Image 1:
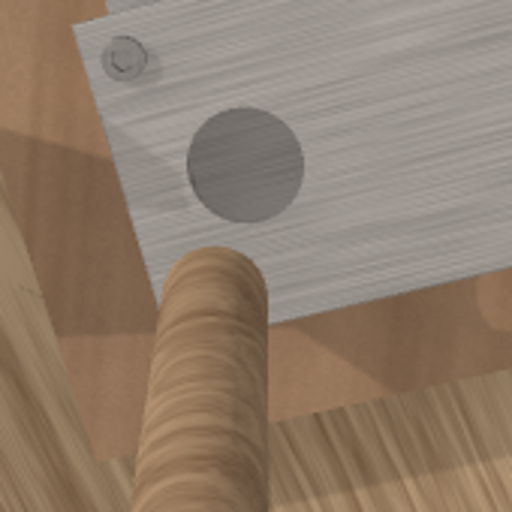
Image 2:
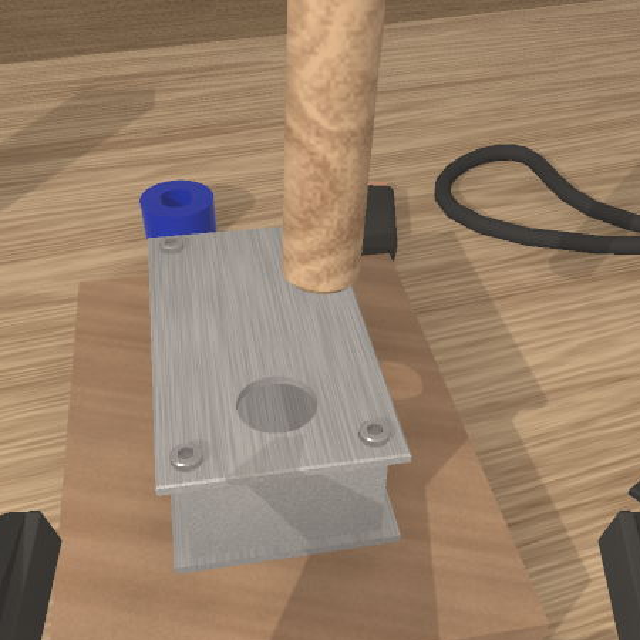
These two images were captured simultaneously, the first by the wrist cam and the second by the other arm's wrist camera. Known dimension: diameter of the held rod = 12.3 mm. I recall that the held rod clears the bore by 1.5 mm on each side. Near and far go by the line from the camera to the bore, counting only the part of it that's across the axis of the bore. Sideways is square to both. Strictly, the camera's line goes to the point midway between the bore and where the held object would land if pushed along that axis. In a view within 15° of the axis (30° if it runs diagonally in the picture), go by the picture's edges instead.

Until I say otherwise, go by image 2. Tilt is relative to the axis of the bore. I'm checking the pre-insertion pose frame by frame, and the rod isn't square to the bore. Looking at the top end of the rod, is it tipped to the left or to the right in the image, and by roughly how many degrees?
To the right, about 3°

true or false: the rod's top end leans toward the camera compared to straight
false

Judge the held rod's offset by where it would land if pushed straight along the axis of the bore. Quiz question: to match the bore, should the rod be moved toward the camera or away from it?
Away from it

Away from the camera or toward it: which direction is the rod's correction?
Away from the camera.

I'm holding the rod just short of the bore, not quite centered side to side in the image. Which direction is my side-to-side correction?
Leftward.
